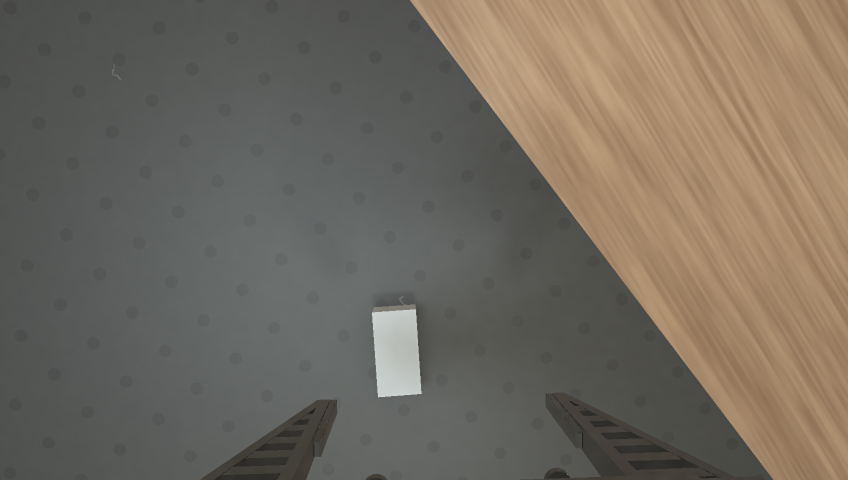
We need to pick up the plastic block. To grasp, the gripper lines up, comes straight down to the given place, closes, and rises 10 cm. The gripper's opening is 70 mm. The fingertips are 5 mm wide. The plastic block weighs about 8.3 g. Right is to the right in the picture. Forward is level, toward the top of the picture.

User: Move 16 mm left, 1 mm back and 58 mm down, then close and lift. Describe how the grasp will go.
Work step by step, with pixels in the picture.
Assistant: Open fingertips: [323, 354] and [472, 350]
Their height above the table: 7 mm
Way in: clear.
The fingers overlap it by 4 mm from their tips.
Width at the pads: 19 mm
Once gripped, the pads press on it head-on.
Weight: about 8.3 g
Center of mass: [397, 349], 1 mm horizontally from the middle of where it's gripped
The pads can hold that.
Answer: It's held firmly, and lifts cleanly.
